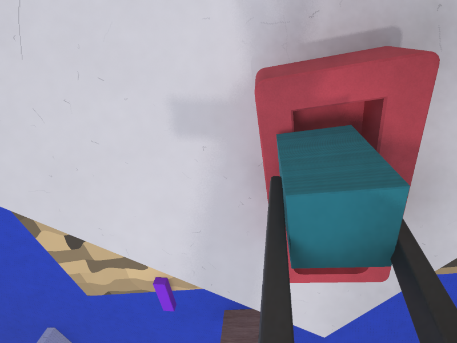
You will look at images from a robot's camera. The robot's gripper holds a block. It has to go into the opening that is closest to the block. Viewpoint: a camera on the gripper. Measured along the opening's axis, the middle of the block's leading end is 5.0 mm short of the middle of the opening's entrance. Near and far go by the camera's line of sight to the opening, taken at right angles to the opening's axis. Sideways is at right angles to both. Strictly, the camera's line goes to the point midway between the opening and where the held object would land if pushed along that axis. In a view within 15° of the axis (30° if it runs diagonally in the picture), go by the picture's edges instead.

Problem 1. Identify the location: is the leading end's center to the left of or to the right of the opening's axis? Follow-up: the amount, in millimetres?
Left, 14.6 mm
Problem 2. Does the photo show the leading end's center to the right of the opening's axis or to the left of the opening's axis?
Left
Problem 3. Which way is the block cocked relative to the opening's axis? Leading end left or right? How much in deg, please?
0°
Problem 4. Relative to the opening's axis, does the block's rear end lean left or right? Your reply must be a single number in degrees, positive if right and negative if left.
0
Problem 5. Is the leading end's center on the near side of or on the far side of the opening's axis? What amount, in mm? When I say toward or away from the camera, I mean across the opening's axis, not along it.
0.0 mm
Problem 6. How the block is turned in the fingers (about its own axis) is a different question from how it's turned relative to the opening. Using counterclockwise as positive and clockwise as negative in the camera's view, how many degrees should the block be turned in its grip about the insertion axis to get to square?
-11°
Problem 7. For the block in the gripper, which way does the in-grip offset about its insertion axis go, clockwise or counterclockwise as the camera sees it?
counterclockwise
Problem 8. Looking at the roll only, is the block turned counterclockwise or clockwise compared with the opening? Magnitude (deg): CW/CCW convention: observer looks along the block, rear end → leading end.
0°
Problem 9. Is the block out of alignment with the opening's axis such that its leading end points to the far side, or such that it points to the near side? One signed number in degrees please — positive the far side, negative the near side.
0
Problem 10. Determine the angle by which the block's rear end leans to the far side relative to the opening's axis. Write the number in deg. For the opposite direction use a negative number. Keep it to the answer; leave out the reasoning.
0
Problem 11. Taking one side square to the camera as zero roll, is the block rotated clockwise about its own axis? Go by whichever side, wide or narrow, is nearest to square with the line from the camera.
Yes
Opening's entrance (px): (335, 144)
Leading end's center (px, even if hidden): (312, 160)
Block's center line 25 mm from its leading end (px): (322, 185)
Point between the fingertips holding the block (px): (323, 182)
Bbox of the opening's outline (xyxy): [293, 99, 384, 181]
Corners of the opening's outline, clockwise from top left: (293, 111), (384, 99), (374, 174), (296, 181)
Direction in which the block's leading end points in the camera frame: [0.11, -0.51, 0.85]
